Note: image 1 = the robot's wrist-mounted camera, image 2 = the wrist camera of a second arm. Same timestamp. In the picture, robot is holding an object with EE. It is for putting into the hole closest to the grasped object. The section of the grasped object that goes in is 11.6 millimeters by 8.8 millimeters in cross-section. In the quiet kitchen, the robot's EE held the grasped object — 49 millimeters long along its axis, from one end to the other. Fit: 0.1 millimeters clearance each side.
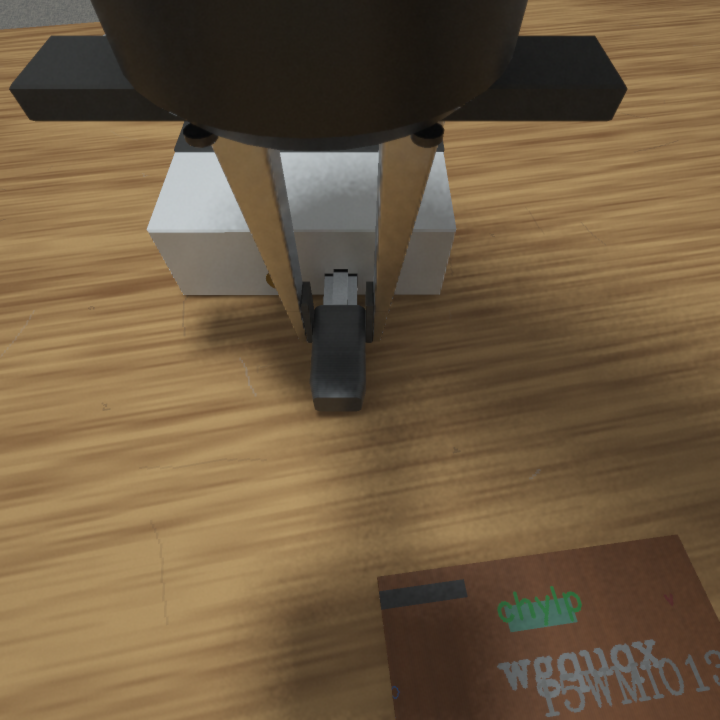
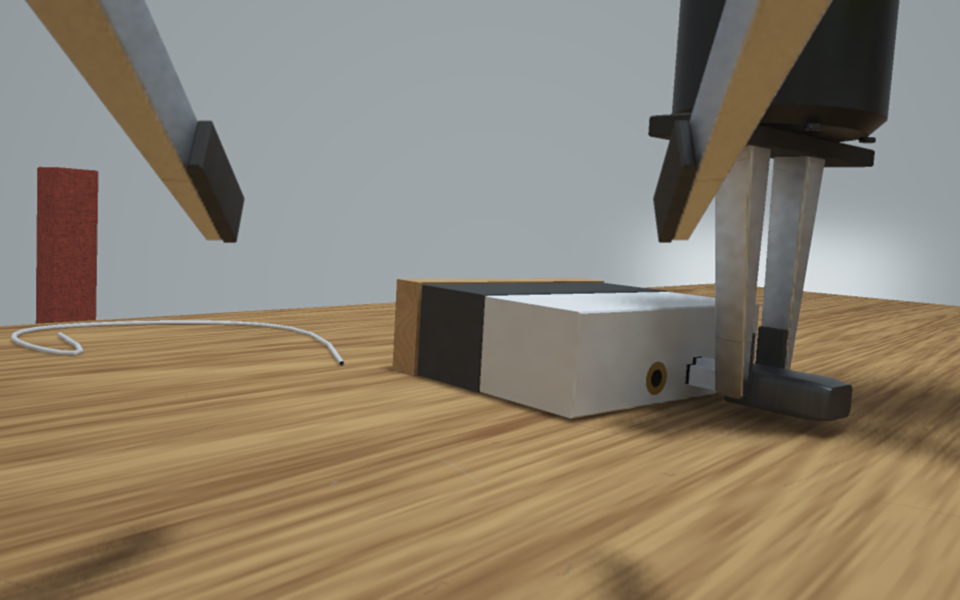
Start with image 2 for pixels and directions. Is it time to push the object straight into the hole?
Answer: Yes. It's lined up and straight, so slide it straight in.
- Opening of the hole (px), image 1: (341, 280)
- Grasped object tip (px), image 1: (341, 282)
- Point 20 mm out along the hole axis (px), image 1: (340, 324)
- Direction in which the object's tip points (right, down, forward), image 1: [0.00, -0.86, 0.50]
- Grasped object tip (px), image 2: (699, 373)
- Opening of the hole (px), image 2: (696, 372)
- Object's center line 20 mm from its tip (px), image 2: (751, 384)
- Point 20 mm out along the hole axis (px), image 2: (748, 383)
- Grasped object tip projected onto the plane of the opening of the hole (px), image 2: (696, 372)
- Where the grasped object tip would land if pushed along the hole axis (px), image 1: (341, 280)
